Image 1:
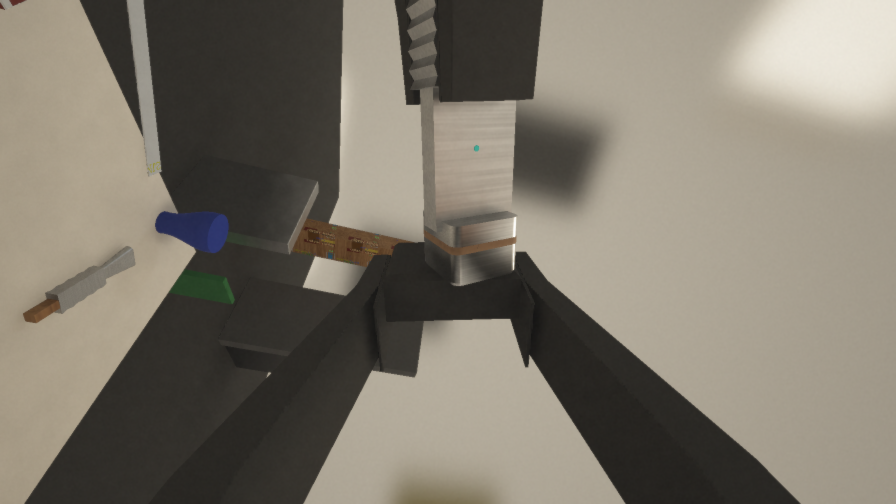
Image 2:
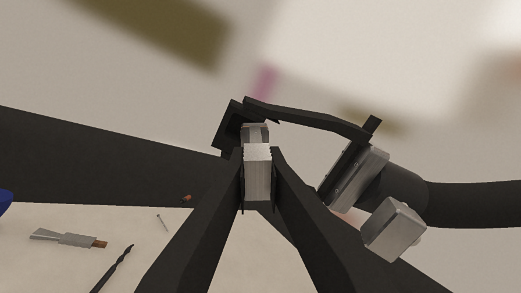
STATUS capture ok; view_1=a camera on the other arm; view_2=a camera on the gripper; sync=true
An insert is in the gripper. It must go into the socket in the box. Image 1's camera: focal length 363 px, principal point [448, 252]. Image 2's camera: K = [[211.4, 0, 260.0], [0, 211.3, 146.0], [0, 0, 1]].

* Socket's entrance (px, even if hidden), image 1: [463, 255]
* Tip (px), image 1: [468, 267]
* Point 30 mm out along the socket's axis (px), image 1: [463, 169]
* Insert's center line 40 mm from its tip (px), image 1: [469, 135]
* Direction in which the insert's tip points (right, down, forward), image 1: [0.02, 0.93, 0.36]
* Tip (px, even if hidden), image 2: [254, 134]
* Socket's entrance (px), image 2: [240, 129]
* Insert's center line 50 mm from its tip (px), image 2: [256, 162]
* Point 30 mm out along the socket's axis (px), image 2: [238, 142]
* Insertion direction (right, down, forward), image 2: [-0.05, -0.40, 0.91]
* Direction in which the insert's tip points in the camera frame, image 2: [-0.05, -0.40, 0.91]
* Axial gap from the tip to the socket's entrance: 1 mm
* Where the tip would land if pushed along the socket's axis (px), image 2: [254, 134]
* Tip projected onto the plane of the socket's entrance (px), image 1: [468, 270]
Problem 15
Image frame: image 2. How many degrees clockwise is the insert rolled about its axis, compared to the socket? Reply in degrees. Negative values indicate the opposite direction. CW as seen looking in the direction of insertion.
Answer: -26
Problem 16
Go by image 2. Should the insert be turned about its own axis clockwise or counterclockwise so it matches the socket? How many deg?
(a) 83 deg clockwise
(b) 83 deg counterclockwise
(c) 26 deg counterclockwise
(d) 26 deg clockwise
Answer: d
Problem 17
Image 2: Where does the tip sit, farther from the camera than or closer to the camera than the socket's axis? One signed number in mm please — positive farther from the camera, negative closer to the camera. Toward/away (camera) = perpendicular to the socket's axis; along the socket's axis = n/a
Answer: 4
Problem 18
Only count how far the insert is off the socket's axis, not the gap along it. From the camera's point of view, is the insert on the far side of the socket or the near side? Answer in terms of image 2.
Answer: The far side
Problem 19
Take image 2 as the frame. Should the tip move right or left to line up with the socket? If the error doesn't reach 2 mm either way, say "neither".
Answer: Left
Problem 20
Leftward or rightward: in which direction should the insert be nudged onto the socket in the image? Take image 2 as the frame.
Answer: Leftward
